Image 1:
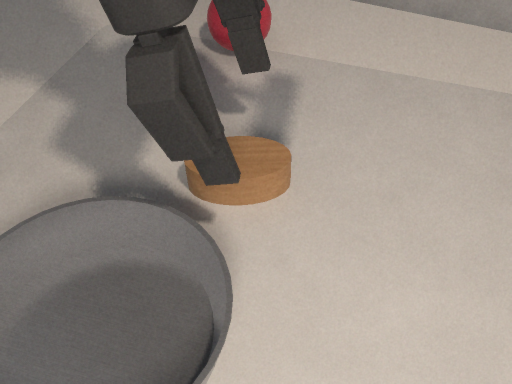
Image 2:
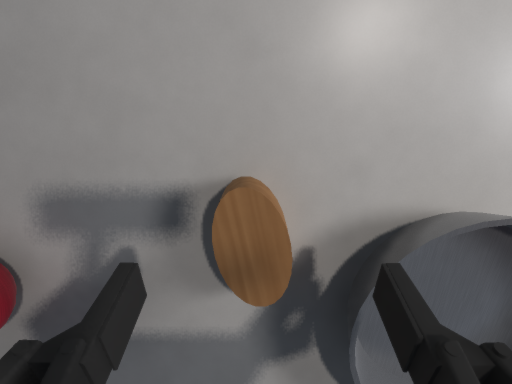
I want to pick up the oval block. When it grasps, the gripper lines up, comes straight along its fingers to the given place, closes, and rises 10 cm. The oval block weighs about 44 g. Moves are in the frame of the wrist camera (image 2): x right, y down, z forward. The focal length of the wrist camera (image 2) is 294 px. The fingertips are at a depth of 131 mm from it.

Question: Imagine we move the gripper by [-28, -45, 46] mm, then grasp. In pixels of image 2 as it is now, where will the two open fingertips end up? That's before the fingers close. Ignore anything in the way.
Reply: [125, 182] and [298, 182]

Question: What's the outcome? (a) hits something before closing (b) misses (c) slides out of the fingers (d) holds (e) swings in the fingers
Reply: c
